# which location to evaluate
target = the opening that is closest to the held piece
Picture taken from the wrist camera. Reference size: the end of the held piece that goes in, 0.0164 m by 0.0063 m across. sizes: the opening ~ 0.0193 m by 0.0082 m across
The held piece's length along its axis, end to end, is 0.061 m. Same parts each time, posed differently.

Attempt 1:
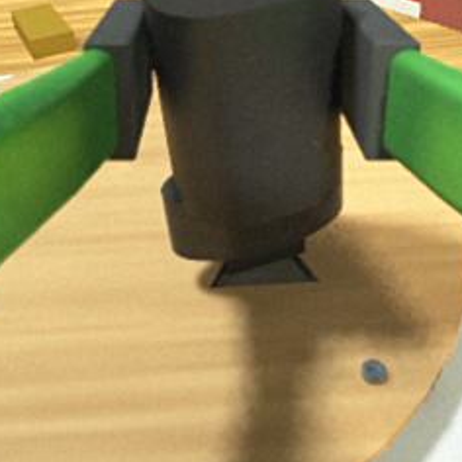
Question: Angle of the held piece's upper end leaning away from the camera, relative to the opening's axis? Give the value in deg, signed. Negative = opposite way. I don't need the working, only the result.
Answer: -5

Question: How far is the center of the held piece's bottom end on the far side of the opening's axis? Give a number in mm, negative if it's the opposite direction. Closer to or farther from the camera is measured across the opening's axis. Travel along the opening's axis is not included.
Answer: 2.1

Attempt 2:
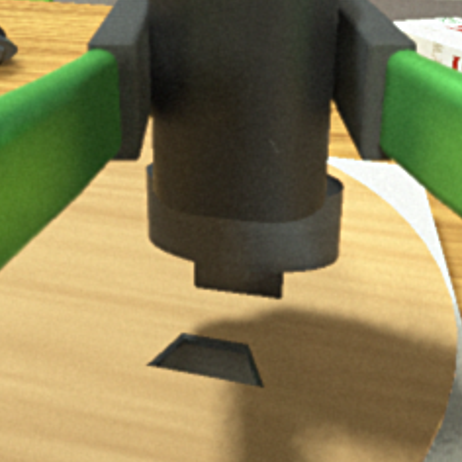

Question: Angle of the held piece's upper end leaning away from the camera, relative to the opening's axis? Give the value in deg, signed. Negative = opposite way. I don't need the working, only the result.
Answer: -3

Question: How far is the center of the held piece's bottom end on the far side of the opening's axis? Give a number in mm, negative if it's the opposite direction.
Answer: 5.7

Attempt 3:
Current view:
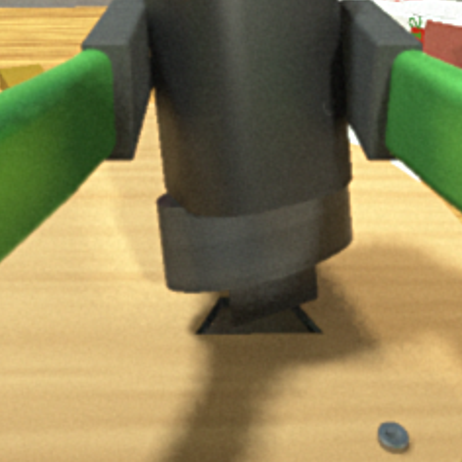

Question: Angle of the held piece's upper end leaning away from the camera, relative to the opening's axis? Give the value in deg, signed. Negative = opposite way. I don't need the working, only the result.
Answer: 7

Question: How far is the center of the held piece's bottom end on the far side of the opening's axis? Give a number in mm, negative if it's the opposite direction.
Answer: 1.5
